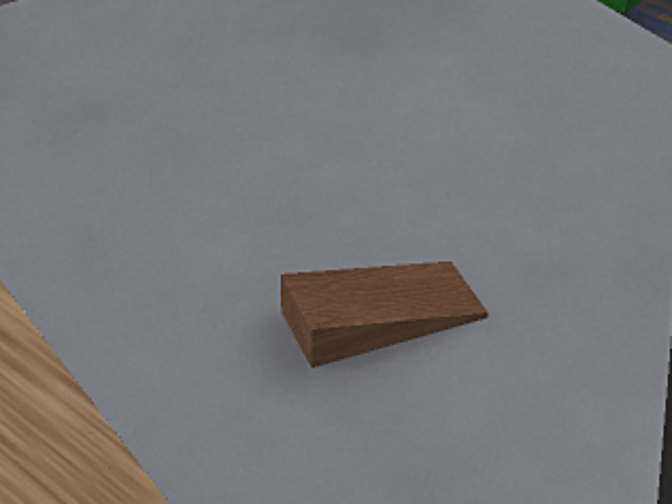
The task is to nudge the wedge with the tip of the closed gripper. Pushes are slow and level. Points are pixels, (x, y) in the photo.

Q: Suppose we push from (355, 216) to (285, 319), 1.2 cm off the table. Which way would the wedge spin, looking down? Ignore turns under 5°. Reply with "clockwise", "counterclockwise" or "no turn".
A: counterclockwise
